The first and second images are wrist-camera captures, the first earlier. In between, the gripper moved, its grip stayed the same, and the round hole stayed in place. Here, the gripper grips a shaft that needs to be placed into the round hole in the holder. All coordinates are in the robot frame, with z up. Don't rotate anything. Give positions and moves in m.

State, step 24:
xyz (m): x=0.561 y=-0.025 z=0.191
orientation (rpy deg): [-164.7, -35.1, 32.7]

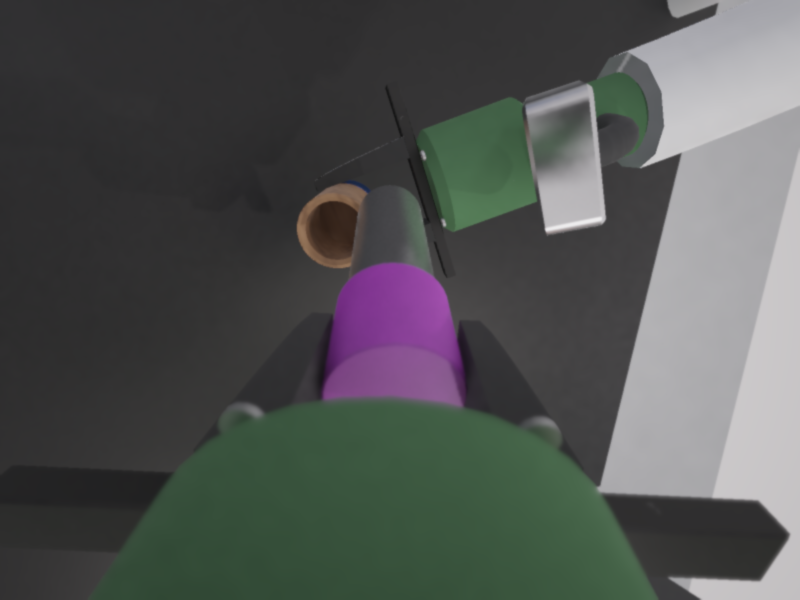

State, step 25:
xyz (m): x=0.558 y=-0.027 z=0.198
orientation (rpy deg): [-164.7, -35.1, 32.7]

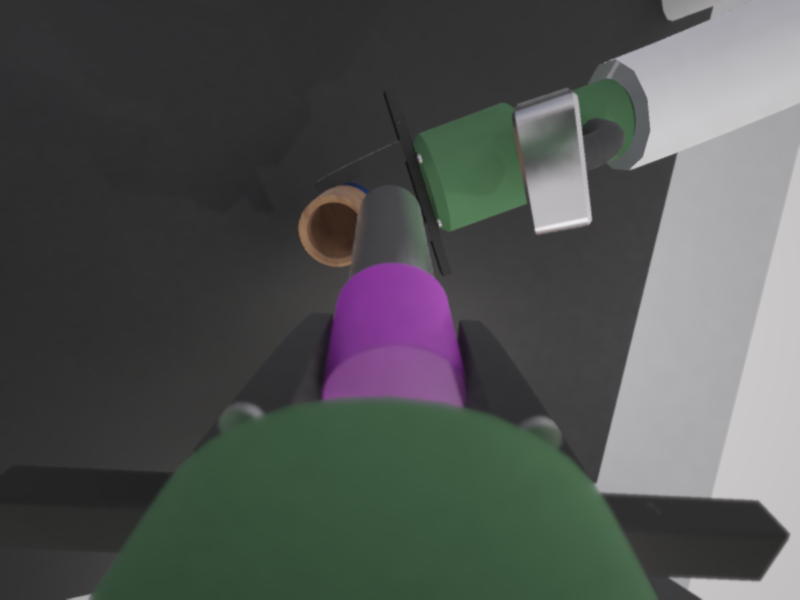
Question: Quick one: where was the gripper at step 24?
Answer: x=0.561 y=-0.025 z=0.191
